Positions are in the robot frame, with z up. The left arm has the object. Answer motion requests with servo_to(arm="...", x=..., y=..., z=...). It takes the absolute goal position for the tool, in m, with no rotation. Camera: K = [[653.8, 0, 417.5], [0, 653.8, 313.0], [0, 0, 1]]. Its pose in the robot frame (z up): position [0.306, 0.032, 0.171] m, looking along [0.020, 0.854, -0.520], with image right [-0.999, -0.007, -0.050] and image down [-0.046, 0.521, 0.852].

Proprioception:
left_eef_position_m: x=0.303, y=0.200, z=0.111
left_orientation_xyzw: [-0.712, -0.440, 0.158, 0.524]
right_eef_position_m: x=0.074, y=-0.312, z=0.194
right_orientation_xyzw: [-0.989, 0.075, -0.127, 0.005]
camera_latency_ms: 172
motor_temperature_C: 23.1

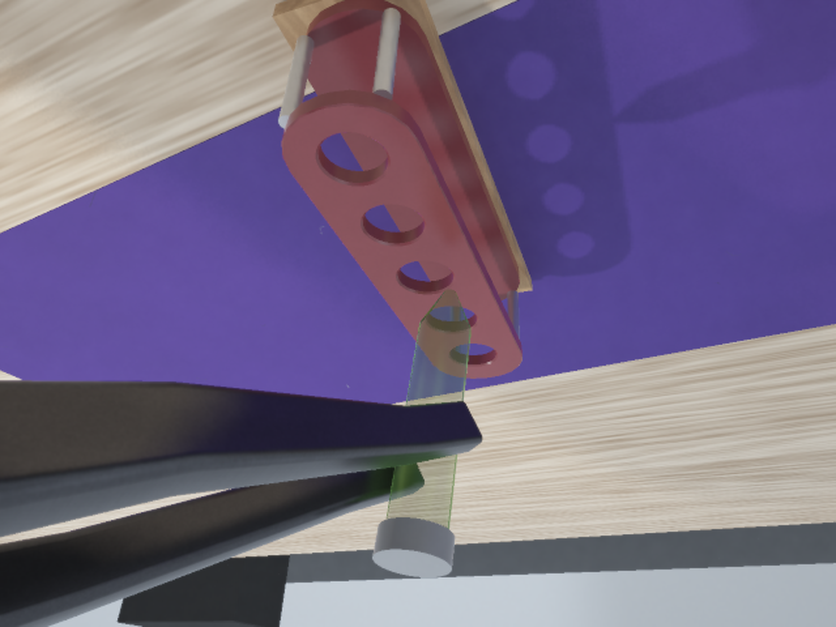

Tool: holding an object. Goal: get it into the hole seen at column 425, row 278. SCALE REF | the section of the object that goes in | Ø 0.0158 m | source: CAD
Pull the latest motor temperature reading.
23.1 C
